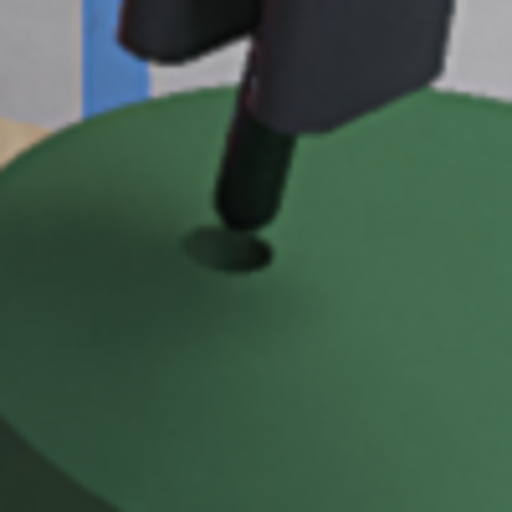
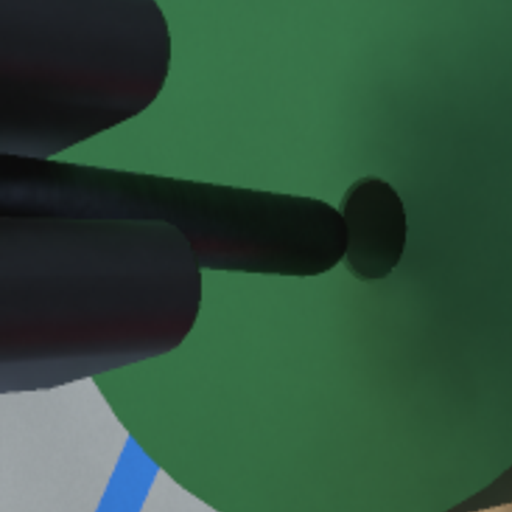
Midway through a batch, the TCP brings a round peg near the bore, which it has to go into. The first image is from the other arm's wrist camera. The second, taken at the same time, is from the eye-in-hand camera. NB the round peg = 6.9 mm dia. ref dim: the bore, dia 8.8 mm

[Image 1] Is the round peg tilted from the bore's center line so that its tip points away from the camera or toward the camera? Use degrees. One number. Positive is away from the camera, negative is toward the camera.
3

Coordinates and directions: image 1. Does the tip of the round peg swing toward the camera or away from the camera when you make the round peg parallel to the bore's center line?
Toward

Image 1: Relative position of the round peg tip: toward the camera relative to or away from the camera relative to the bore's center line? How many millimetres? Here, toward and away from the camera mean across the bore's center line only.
Away, 2 mm

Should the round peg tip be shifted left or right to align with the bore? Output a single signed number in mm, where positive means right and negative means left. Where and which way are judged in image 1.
-1

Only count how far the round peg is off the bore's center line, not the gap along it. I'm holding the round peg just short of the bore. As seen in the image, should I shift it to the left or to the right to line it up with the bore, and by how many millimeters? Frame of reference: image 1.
To the left, 1 mm

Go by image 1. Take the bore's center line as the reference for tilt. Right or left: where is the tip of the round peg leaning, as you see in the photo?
left

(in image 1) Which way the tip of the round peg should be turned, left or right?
It should be turned to the right.
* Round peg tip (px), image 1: [239, 226]
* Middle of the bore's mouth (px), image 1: [228, 248]
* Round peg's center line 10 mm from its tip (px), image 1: [260, 144]
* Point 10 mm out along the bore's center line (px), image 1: [241, 162]
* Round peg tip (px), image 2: [340, 240]
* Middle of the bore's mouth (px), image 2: [369, 229]
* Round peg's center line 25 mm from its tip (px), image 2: [21, 205]
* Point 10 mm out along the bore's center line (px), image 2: [264, 227]
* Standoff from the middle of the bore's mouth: 2 mm
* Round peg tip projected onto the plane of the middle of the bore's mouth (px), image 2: [354, 241]
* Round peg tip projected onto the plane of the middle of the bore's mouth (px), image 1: [238, 238]

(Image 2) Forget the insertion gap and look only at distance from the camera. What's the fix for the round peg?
Move it toward the camera.

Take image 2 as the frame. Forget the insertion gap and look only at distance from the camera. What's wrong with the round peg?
Too far from the camera.
